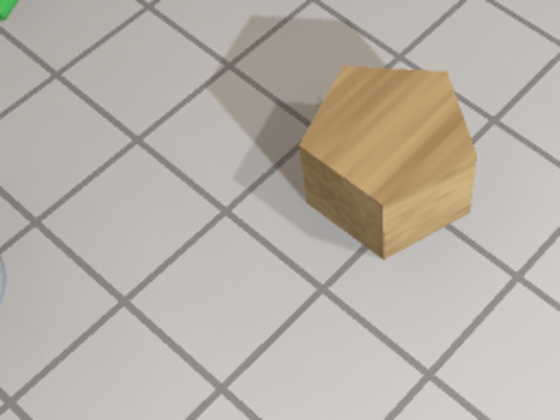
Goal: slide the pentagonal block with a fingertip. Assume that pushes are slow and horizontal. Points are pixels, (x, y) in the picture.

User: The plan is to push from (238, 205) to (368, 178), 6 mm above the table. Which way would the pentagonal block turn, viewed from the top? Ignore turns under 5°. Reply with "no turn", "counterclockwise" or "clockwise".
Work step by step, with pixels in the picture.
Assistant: In the picture, it goes mostly right.
The center of mass is at (390, 157). Projected to the push's height, it's at (390, 174).
The push's line passes through the center of mass.
Pushing right, through the center of mass, slides it with almost no turn.
Answer: no turn
